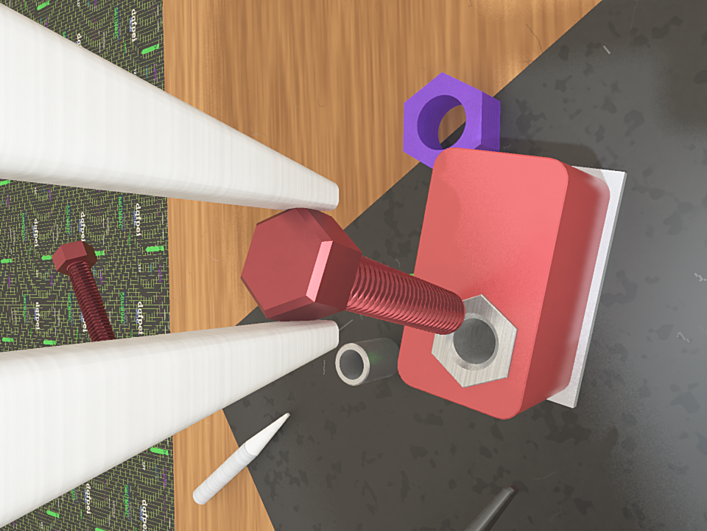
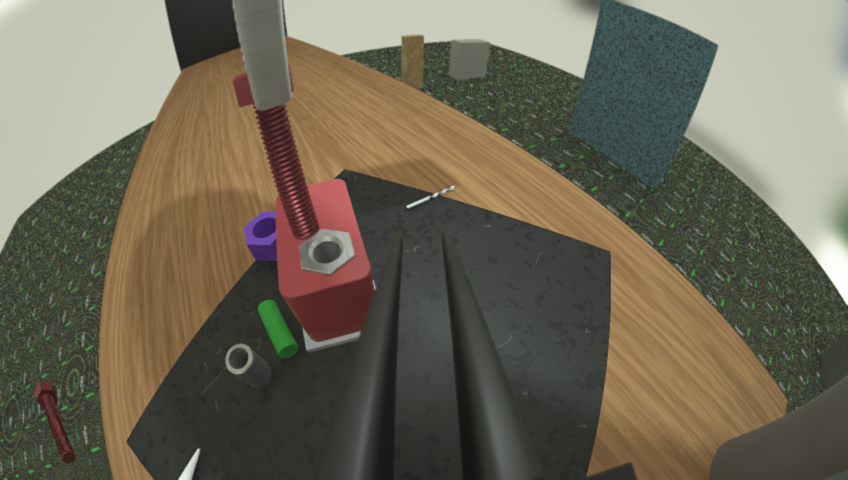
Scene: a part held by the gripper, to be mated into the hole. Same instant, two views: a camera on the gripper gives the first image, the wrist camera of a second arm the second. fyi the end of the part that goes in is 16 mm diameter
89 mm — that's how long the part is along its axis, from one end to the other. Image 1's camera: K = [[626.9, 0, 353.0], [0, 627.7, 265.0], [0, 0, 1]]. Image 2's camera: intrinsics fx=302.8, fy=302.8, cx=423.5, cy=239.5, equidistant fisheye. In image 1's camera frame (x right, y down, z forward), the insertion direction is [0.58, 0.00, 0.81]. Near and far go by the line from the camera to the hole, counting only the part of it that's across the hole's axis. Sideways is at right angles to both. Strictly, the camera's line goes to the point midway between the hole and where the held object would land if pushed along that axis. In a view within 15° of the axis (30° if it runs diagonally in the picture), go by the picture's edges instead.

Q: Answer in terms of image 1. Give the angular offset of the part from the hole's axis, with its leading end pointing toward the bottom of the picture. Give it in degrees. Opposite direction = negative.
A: 11.3
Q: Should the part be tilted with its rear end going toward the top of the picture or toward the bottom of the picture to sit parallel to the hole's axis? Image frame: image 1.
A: down
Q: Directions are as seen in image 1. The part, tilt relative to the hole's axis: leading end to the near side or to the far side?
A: far side
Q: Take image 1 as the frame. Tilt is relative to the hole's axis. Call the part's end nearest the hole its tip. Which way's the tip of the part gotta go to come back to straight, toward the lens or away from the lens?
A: Toward
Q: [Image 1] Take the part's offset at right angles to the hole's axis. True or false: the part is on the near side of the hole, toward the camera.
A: False
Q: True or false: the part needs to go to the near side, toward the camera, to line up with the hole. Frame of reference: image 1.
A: True
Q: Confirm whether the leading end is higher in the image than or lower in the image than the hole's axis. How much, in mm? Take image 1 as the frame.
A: higher, 11.5 mm
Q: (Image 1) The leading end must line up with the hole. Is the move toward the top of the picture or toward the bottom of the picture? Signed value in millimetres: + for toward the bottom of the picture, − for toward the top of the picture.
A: 11.5
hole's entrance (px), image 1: (471, 341)
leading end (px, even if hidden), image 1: (445, 312)
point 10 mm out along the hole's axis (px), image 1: (459, 344)
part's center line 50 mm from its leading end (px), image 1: (368, 287)
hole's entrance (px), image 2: (325, 249)
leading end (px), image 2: (306, 231)
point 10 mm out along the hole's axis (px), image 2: (321, 237)
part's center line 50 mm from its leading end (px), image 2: (280, 146)
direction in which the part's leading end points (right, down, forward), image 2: [0.07, 0.79, 0.61]
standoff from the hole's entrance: 8.1 mm
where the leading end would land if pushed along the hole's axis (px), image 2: (310, 241)
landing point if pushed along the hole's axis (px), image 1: (456, 311)
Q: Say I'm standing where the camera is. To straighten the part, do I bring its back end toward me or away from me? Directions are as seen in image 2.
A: Toward
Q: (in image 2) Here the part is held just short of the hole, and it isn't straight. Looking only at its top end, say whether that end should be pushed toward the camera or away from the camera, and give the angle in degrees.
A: Toward the camera, 11.7°
